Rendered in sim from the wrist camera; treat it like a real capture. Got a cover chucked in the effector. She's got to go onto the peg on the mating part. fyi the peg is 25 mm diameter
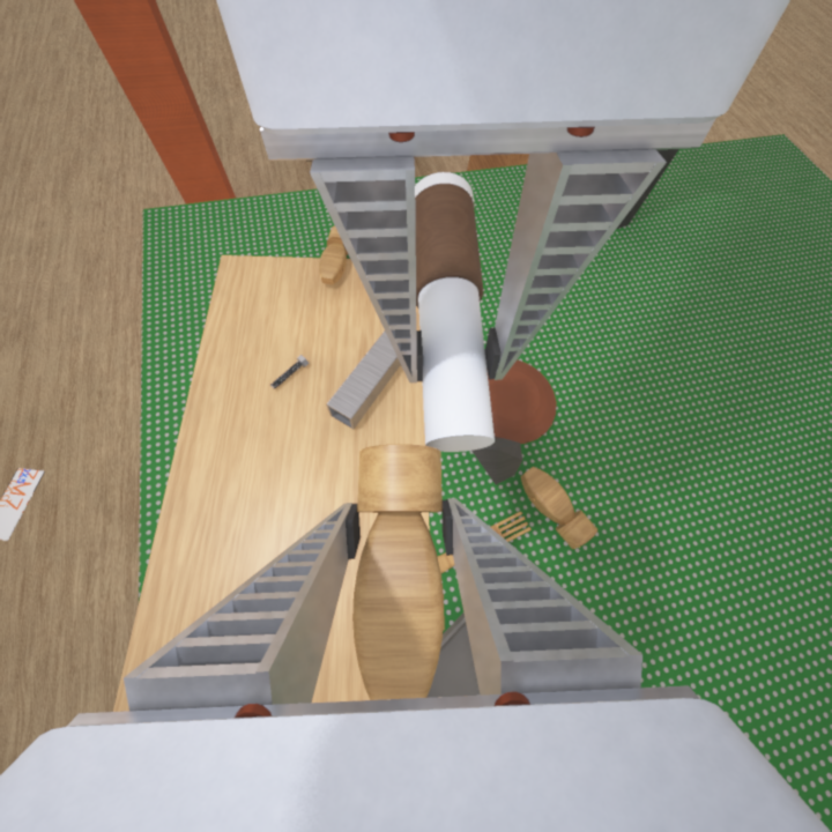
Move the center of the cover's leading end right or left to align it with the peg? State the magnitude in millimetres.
right, 22 mm

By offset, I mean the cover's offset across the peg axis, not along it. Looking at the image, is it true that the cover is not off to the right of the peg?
Yes

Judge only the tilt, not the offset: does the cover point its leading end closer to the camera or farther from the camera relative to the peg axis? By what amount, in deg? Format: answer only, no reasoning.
closer, 2 degrees

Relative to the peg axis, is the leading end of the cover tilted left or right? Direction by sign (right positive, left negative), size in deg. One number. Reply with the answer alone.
2

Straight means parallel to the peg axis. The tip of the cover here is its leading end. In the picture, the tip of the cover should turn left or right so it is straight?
left

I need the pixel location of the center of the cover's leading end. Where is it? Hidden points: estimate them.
[400, 452]

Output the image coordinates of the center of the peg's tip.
[459, 443]

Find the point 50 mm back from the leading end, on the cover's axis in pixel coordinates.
[399, 603]

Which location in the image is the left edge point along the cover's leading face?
[360, 452]

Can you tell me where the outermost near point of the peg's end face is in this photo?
[462, 434]

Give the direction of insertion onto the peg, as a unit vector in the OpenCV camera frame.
[-0.04, -0.95, 0.32]

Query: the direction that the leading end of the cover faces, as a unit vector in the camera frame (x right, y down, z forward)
[0.00, -0.96, 0.28]

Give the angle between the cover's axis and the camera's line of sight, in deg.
80 degrees

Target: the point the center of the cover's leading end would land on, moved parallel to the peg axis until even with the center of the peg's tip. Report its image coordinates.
[400, 446]
